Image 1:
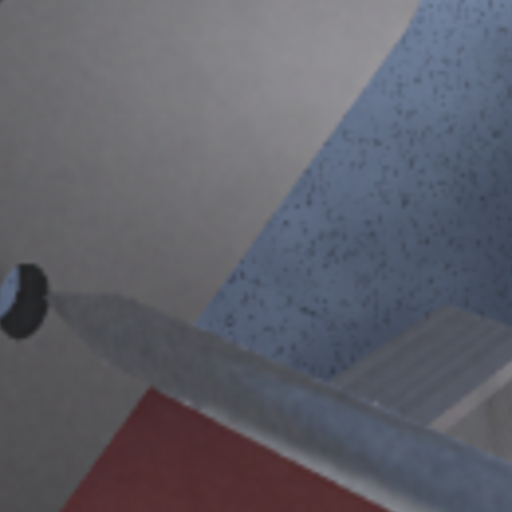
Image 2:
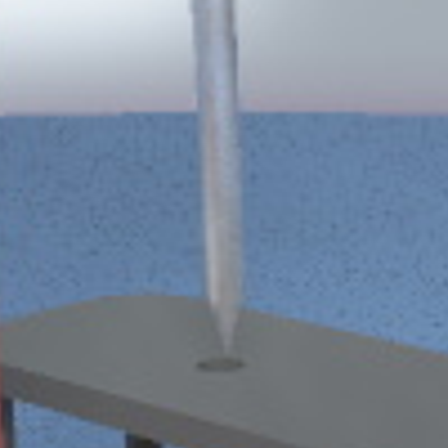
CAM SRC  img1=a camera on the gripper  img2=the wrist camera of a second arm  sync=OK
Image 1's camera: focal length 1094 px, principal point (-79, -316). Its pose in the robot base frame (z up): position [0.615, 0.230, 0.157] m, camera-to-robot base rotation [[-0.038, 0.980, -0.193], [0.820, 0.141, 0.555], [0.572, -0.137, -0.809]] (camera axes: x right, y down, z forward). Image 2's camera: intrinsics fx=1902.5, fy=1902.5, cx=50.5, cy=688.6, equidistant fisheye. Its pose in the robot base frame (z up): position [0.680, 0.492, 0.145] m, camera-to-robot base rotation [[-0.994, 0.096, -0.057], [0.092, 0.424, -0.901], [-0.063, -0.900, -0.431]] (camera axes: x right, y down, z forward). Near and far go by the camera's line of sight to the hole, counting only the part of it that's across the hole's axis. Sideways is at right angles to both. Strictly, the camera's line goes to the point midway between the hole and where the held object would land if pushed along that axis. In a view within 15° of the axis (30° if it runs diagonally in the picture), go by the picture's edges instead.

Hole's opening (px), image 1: (23, 301)
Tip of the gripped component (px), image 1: (48, 297)
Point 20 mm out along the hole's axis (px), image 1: (229, 402)
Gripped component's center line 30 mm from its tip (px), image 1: (412, 470)
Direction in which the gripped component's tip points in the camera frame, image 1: [-0.57, 0.14, 0.81]
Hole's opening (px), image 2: (220, 365)
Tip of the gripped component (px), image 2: (226, 352)
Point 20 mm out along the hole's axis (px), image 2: (213, 189)
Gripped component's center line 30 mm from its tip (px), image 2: (216, 83)
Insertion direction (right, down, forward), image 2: [0.06, 0.90, 0.43]
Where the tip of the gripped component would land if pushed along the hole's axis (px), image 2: (227, 367)
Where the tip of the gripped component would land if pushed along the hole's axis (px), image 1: (34, 290)
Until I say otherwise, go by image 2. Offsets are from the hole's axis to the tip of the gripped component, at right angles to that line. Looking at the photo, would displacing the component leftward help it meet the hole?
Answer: Yes
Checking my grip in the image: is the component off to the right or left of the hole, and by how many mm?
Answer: Right, 1 mm
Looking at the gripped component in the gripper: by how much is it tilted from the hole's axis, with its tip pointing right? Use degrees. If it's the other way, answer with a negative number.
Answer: 0
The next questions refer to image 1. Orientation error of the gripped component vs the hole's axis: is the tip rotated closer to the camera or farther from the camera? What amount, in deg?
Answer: 0 degrees
